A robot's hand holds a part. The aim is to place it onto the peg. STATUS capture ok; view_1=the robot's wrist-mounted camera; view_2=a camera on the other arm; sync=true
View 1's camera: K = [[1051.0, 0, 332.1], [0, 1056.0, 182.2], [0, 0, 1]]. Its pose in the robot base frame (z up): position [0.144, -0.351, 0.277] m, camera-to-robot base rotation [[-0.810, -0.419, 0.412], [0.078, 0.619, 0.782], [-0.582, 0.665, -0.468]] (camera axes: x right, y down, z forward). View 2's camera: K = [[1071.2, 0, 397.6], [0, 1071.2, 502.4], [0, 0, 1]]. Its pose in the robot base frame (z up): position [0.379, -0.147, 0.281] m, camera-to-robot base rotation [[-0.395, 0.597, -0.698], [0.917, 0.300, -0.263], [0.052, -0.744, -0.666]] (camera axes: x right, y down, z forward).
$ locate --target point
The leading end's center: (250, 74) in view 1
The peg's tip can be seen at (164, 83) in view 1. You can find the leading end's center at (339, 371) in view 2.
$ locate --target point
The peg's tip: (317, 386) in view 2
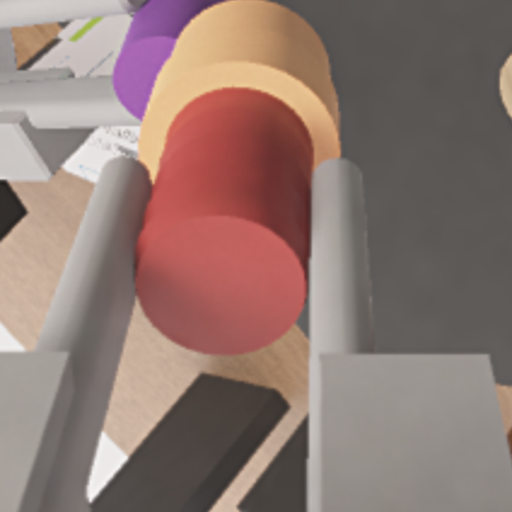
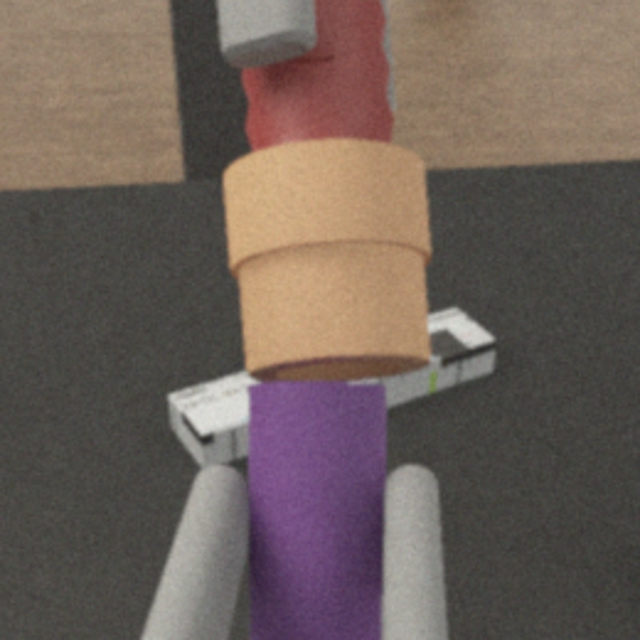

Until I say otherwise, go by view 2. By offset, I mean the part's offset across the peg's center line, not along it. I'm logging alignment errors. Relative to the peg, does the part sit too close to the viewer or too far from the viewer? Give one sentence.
It sits too far from the viewer.
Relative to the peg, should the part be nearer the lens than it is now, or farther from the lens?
Nearer
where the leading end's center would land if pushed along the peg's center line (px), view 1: (252, 65)
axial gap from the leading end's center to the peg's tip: 3.6 mm
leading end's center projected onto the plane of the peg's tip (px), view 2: (339, 393)
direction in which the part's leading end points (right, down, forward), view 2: [0.08, 1.00, -0.01]
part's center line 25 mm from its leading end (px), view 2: (327, 219)
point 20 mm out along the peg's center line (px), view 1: (148, 139)
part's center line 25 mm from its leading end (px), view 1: (242, 134)
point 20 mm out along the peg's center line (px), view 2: (316, 249)
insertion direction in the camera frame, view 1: [0.01, -0.57, 0.82]
